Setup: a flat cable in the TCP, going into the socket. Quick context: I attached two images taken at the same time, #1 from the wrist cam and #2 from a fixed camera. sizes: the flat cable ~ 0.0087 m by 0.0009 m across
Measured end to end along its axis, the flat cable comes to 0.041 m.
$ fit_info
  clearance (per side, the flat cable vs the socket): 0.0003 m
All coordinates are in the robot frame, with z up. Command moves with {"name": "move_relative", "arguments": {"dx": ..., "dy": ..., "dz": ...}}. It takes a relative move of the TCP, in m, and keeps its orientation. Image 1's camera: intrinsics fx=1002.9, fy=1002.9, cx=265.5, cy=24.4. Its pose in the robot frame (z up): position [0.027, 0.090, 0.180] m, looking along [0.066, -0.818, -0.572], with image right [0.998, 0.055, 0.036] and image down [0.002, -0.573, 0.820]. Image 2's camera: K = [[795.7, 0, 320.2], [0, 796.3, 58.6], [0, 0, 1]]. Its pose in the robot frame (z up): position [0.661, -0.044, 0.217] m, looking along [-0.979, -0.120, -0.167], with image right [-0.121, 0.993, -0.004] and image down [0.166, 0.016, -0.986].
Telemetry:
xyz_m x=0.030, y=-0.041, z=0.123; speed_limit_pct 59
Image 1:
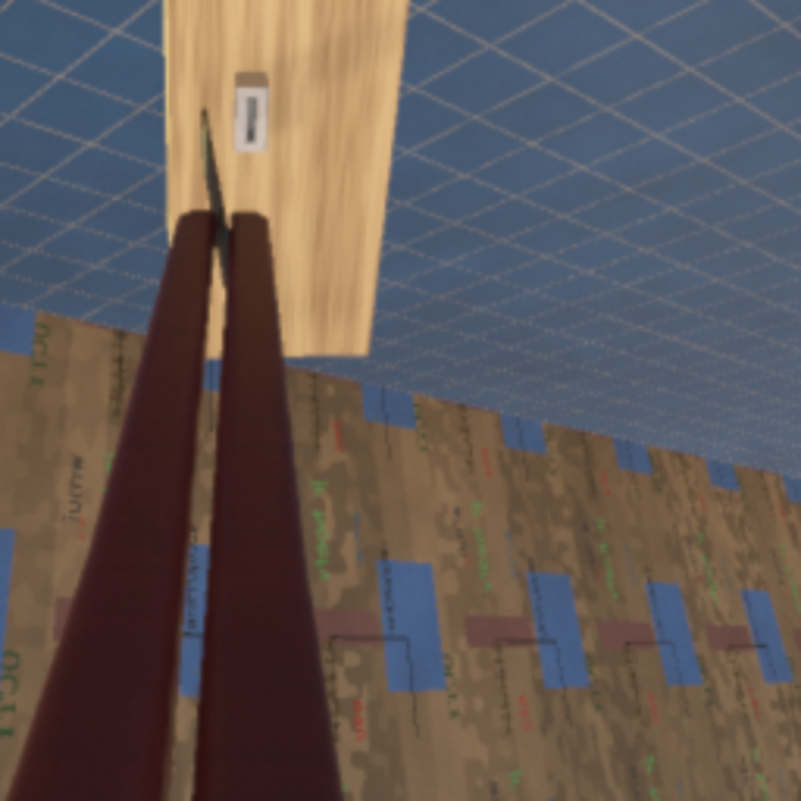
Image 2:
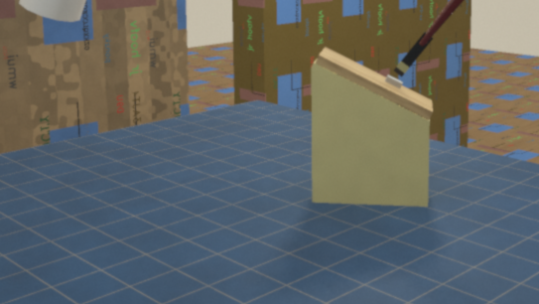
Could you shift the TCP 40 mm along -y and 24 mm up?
{"name": "move_relative", "arguments": {"dx": 0.000, "dy": -0.040, "dz": 0.024}}
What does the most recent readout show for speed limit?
59%
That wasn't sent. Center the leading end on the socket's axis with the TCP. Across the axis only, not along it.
{"name": "move_relative", "arguments": {"dx": 0.008, "dy": 0.000, "dz": 0.000}}
